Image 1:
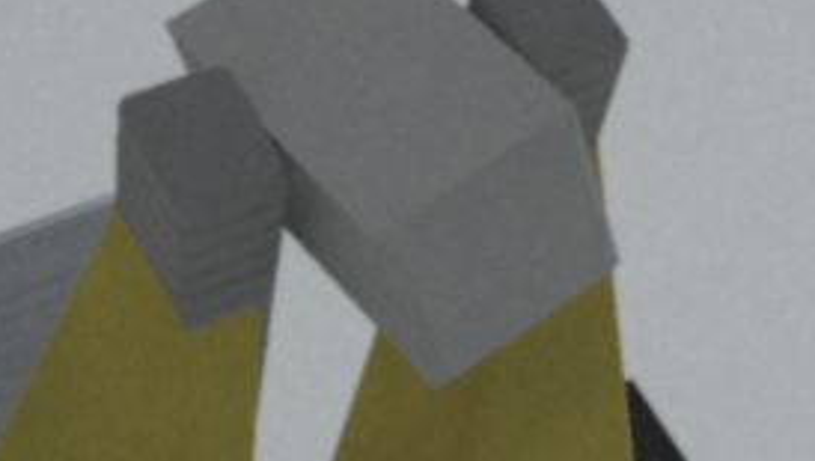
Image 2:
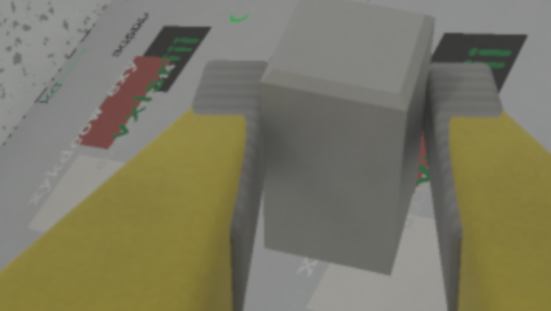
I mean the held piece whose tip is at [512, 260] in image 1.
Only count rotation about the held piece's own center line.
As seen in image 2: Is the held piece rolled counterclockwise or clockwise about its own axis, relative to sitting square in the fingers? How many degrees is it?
14° clockwise
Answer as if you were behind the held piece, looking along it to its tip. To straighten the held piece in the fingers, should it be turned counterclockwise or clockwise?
Counterclockwise
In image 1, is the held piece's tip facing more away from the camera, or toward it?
Toward
